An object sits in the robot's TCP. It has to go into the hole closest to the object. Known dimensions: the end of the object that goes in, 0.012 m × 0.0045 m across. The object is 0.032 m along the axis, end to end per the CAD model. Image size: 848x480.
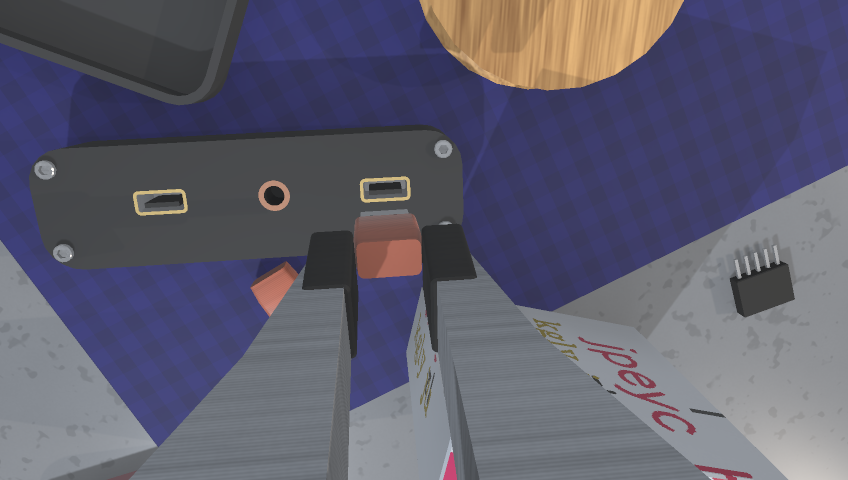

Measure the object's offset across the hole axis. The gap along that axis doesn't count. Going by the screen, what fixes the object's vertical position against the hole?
Bring it higher
